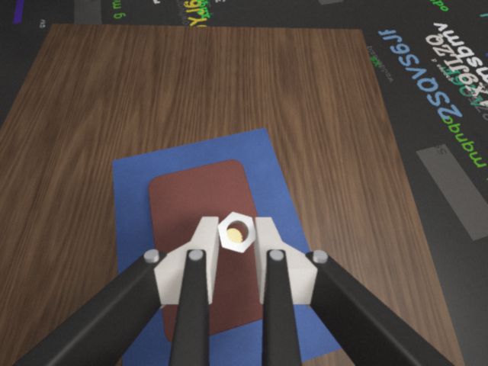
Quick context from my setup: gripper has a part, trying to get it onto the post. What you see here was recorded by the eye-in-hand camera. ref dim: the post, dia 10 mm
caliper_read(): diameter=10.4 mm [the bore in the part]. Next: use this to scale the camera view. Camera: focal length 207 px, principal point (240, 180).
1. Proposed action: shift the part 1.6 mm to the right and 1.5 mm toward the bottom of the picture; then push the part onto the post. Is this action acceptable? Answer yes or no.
No. That move goes the wrong way. Swing the part's back end 6.4° to the left, pivoting on its leading end. Shift the part 1.6 mm to the left and 1.5 mm toward the bottom of the picture. Then push it straight on.
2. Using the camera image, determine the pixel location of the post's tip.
(232, 237)
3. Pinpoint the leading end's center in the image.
(235, 233)
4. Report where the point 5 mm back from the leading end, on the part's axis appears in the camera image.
(236, 232)
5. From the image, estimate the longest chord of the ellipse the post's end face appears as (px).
19
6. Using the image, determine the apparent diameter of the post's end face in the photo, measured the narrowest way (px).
19
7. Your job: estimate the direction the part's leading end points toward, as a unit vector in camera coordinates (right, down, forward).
[-0.13, 0.35, 0.93]
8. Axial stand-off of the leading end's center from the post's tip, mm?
Can't tell exactly from nearly end-on: probably 2 to 14 mm. A side view would settle it.
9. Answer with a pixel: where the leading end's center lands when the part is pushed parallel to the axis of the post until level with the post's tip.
(235, 234)
